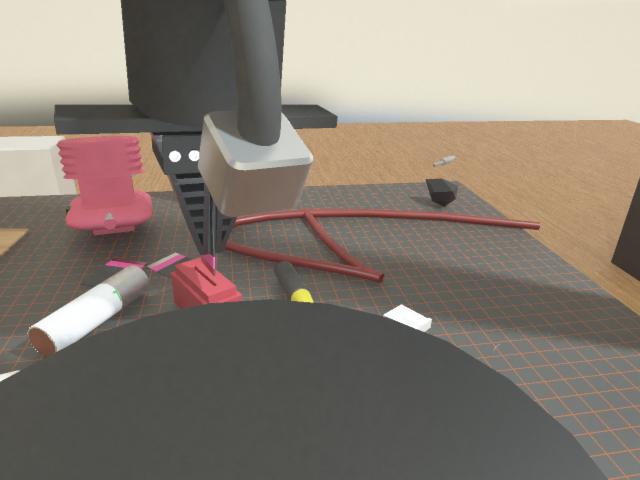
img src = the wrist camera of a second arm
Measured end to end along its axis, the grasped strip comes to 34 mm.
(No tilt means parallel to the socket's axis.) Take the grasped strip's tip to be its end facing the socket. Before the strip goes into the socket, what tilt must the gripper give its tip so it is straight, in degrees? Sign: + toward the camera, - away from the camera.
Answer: -8°
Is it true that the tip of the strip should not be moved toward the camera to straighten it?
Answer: Yes
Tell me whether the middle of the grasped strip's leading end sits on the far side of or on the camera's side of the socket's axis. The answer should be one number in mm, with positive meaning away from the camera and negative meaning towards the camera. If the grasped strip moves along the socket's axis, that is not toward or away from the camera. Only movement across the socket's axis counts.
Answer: -5.3
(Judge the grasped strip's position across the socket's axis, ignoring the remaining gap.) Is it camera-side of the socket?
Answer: Yes.
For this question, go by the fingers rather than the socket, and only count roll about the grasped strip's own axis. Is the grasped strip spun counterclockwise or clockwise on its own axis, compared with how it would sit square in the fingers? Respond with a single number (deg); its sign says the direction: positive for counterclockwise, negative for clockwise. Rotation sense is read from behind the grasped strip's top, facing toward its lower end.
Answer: 2
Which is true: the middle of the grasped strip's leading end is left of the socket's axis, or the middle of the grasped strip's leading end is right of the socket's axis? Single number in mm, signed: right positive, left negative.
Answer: 2.2
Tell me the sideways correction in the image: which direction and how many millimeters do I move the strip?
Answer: Left, 2.2 mm
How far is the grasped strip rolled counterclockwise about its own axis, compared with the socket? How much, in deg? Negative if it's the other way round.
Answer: -12
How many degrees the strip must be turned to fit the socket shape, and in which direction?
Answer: 12° counterclockwise
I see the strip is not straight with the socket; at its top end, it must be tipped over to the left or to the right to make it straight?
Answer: It must be tipped to the left.
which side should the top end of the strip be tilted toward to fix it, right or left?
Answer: left
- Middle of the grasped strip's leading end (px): x=207, y=268
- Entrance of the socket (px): x=204, y=275
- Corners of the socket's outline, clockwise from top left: x=192, y=266, x=194, y=265, x=217, y=284, x=214, y=285
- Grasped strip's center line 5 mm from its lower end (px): x=207, y=259
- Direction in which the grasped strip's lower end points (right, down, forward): [-0.04, 0.95, 0.30]
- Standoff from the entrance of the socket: 7.2 mm
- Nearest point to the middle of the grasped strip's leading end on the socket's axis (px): x=203, y=263
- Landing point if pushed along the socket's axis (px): x=208, y=279
